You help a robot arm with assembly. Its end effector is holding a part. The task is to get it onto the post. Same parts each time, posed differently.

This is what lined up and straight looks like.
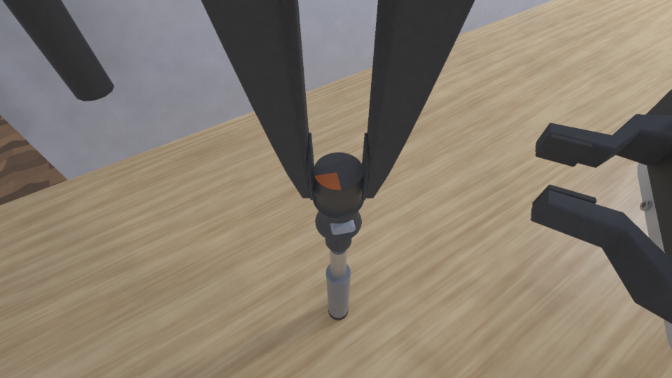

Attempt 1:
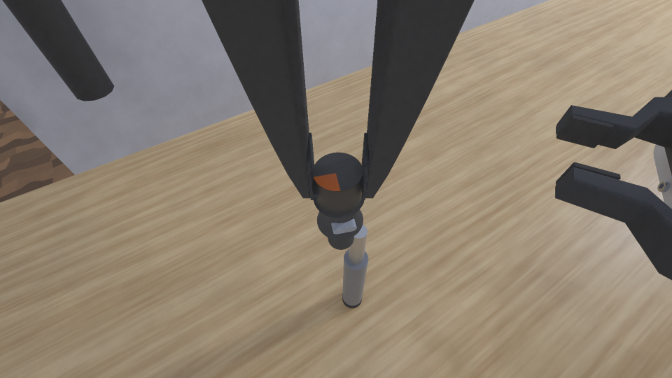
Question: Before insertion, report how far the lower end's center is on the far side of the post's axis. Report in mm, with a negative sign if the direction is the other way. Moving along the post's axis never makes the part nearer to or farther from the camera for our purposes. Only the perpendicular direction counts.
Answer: -7.7
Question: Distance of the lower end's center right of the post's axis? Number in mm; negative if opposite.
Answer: -9.3

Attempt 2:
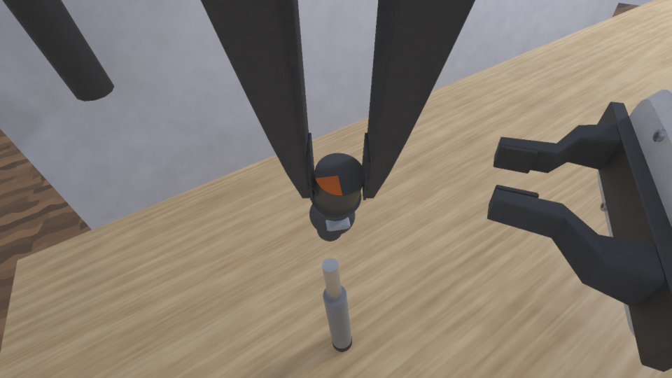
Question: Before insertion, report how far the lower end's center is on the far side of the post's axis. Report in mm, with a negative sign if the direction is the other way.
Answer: 3.4
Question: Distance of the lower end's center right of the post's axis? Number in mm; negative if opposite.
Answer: 2.7

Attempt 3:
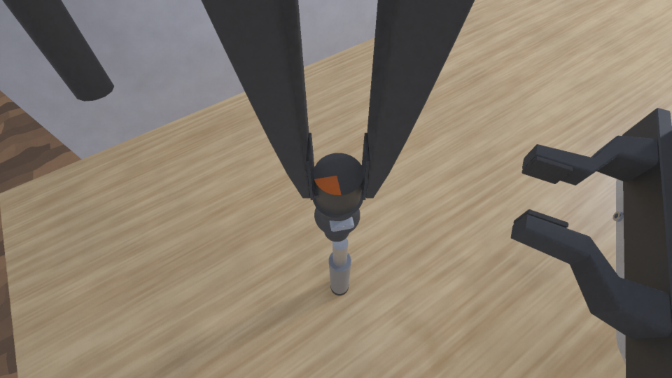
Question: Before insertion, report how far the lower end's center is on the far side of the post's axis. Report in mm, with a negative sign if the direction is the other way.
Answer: -1.1
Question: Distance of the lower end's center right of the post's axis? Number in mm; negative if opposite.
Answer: -2.0

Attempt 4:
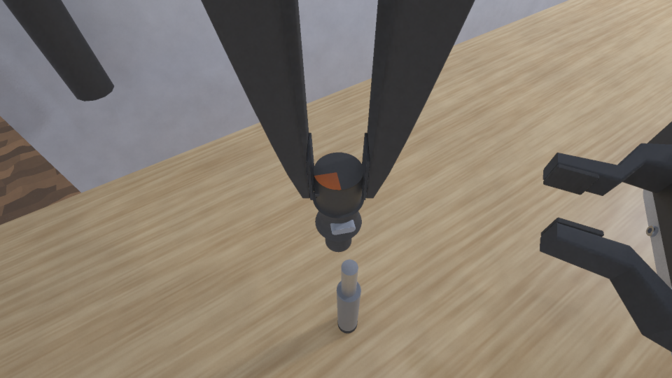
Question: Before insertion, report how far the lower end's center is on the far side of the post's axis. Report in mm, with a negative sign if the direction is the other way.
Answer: 6.7
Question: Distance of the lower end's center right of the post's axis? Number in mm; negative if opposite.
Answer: -6.2

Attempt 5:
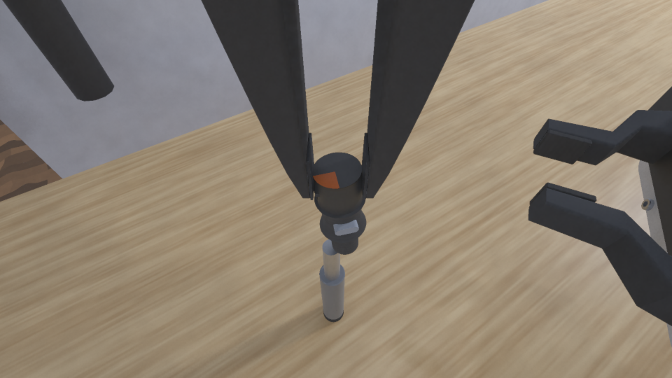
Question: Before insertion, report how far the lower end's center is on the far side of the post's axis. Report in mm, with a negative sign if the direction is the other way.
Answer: 0.7
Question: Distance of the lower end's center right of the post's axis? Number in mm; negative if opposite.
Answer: 7.3

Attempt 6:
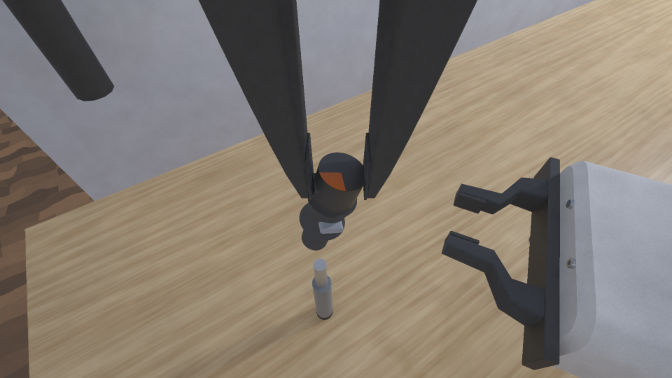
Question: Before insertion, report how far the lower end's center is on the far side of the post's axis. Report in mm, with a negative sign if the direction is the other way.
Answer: -17.1
